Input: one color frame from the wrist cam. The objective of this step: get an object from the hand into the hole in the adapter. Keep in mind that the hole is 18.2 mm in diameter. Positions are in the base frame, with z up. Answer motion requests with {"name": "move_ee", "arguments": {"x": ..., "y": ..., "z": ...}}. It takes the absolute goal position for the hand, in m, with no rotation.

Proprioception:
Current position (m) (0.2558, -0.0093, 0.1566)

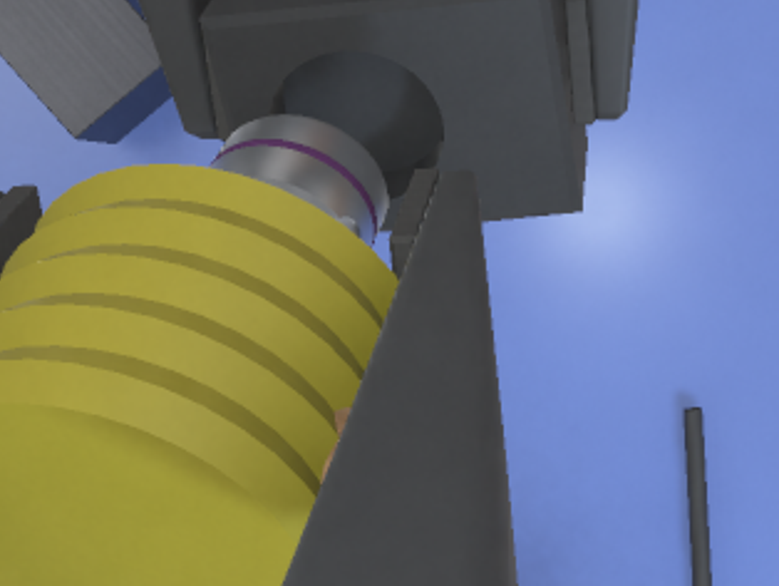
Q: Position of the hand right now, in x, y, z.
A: (0.2558, -0.0093, 0.1566)
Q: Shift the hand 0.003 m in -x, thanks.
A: {"name": "move_ee", "arguments": {"x": 0.2528, "y": -0.0093, "z": 0.1566}}
